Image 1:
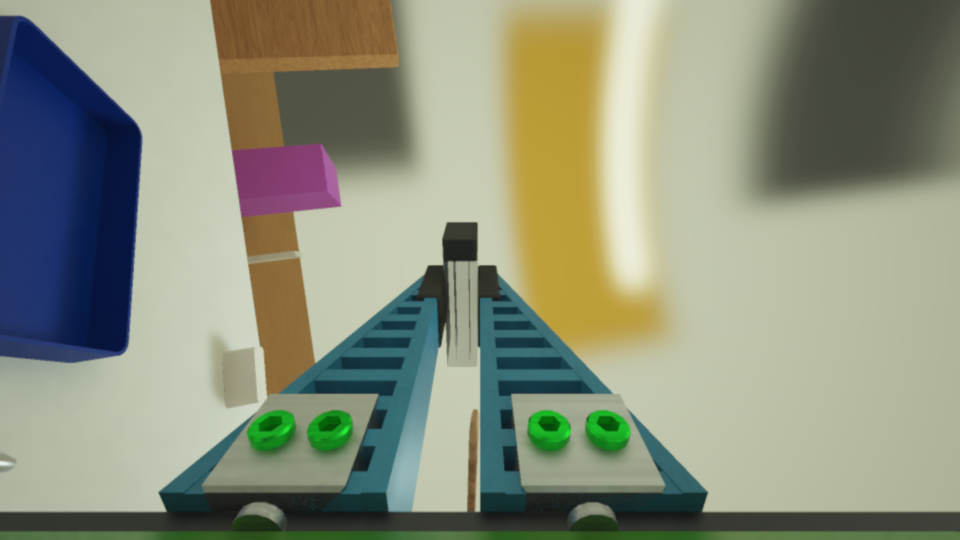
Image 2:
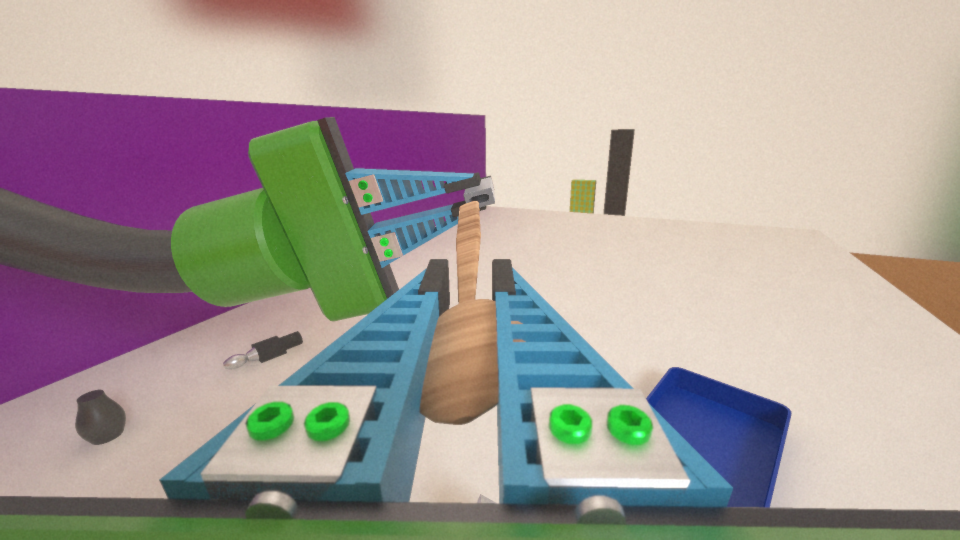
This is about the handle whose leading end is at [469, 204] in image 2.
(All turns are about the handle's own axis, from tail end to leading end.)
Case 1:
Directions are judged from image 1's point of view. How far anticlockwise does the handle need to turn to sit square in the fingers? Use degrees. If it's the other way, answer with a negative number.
18
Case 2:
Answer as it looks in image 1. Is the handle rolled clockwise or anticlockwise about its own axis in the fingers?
Clockwise
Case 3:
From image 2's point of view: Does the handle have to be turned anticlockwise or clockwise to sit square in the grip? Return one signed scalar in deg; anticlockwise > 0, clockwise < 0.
-18
